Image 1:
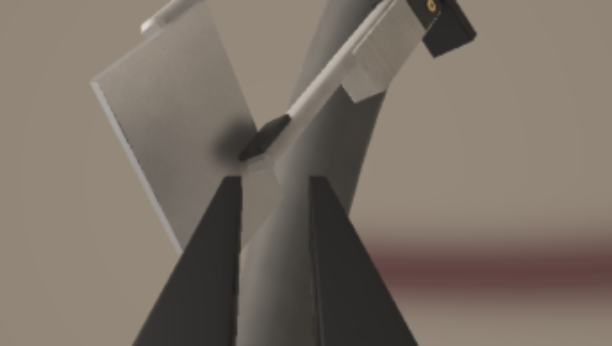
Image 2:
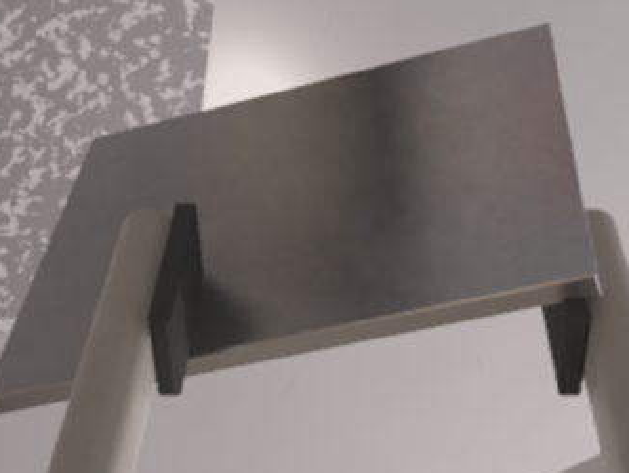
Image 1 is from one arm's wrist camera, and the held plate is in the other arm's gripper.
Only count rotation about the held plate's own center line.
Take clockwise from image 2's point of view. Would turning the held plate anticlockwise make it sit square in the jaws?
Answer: No
